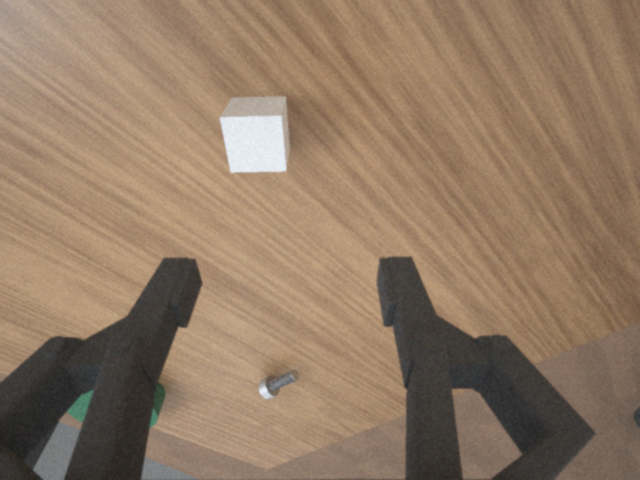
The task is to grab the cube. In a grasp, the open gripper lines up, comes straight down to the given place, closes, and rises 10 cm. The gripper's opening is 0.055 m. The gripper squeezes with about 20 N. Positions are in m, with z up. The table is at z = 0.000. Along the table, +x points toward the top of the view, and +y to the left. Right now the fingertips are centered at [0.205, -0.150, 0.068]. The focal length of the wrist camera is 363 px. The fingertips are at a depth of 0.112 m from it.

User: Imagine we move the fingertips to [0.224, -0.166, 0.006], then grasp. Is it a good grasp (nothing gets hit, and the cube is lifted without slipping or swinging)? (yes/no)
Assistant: no

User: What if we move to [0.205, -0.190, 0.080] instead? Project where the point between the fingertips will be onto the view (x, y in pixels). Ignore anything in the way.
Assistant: [427, 297]
